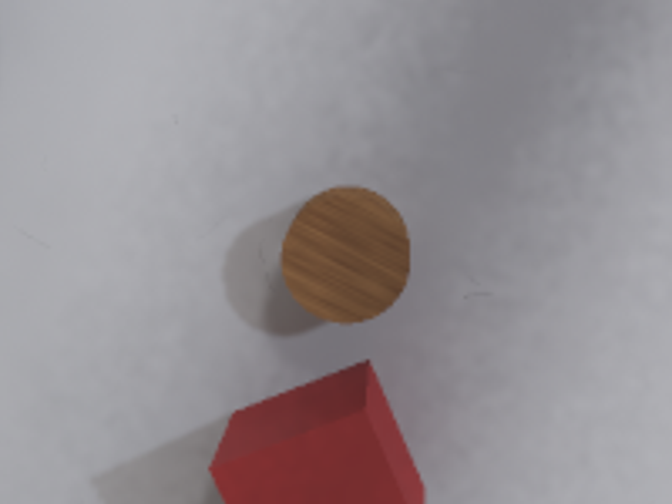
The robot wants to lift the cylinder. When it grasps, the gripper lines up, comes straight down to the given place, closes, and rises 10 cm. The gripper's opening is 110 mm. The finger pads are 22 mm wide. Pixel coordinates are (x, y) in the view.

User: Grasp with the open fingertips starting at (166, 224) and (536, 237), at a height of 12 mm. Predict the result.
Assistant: It's held firmly, and lifts cleanly.
